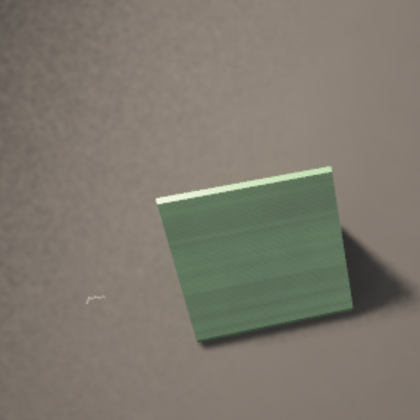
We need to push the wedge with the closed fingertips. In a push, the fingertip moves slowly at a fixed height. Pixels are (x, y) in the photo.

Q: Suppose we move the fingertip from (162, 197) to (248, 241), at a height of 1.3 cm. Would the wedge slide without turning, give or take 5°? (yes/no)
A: no
